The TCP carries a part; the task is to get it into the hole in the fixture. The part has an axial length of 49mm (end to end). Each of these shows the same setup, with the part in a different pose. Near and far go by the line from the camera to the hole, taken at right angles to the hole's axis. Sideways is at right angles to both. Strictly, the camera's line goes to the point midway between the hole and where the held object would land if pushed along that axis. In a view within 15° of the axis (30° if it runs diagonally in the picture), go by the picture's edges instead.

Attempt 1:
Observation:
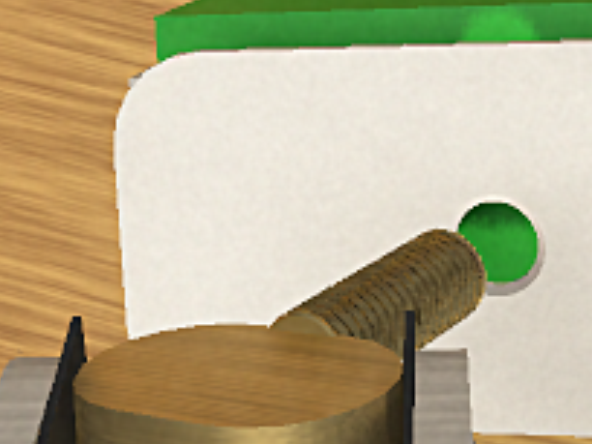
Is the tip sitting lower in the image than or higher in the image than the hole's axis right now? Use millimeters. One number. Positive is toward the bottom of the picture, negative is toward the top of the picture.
-6.0

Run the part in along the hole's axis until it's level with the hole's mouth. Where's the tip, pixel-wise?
[500, 199]

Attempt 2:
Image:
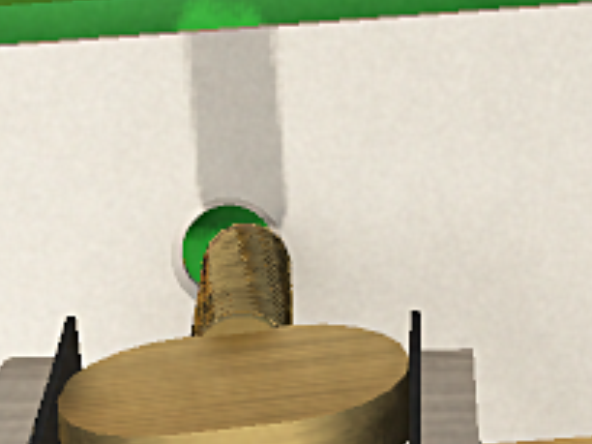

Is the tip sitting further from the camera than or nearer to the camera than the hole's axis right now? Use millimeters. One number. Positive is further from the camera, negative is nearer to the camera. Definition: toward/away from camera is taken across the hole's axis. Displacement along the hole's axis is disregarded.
-1.1

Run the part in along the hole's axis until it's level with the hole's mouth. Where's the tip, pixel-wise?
[251, 252]

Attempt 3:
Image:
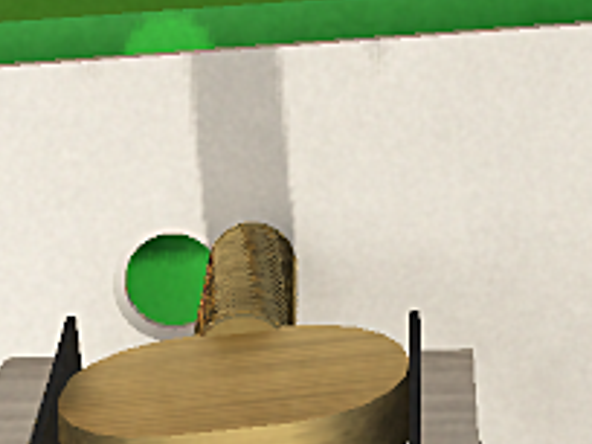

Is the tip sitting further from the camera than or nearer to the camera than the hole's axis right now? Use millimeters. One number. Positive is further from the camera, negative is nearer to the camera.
-5.4

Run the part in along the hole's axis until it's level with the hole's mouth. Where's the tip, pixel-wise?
[252, 263]

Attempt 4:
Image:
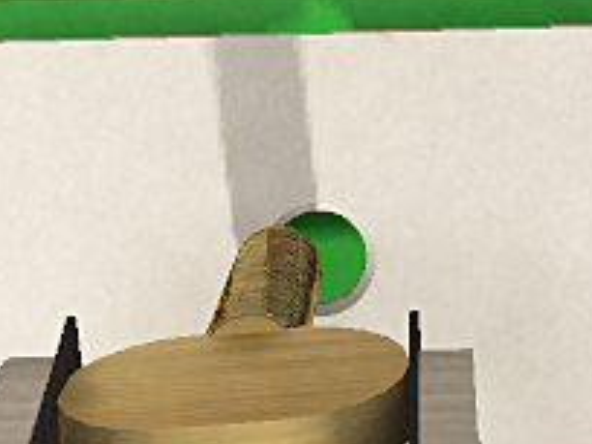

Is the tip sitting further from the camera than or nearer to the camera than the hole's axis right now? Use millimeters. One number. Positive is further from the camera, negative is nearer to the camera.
+1.1

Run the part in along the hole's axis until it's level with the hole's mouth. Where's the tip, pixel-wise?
[280, 261]

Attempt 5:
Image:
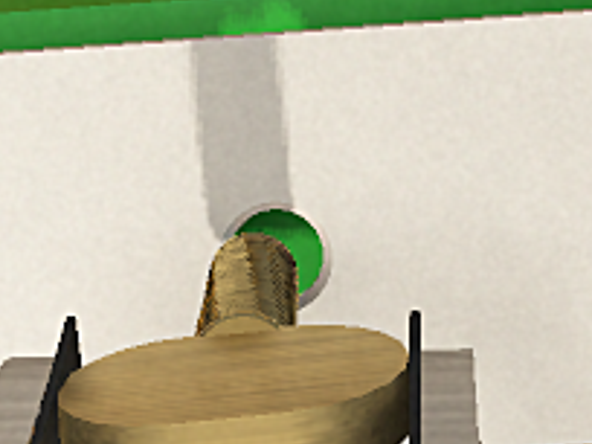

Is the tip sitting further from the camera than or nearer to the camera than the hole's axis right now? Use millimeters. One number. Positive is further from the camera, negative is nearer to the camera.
+1.0

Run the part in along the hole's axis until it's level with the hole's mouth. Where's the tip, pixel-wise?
[257, 263]

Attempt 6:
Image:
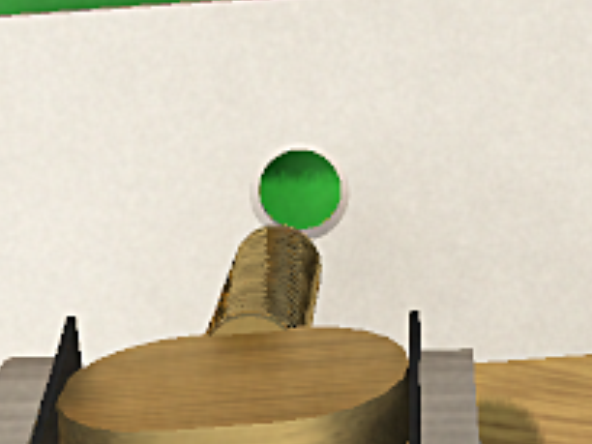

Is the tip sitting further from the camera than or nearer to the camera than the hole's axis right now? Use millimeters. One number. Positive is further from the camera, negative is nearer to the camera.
0.0

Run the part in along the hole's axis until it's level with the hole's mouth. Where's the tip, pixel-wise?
[299, 192]

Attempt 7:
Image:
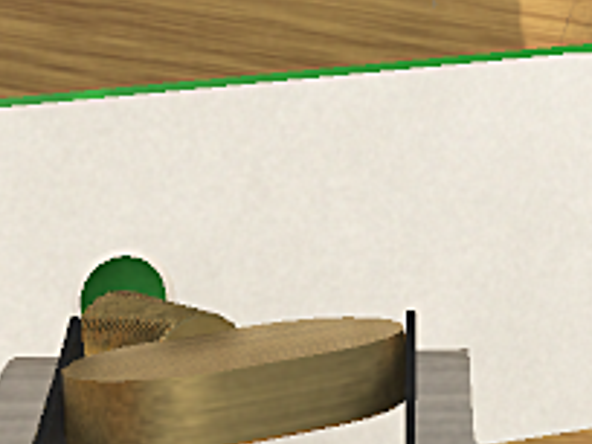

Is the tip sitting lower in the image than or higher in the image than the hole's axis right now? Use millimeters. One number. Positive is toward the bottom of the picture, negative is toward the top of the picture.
+1.2

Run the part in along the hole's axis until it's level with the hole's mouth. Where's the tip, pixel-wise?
[107, 311]

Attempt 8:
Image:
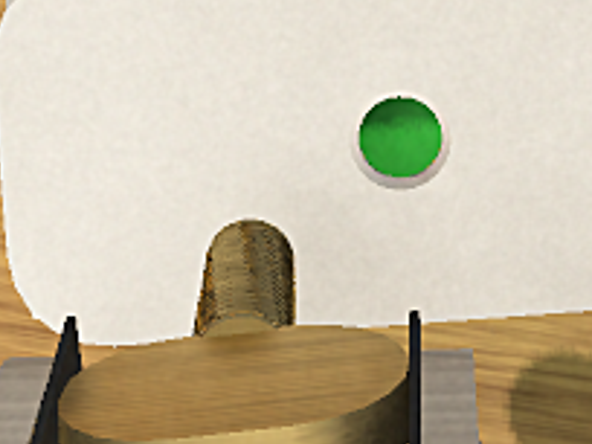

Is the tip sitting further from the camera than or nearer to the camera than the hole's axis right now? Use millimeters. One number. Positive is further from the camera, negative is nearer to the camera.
+9.0

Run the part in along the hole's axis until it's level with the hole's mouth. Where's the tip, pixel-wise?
[273, 187]
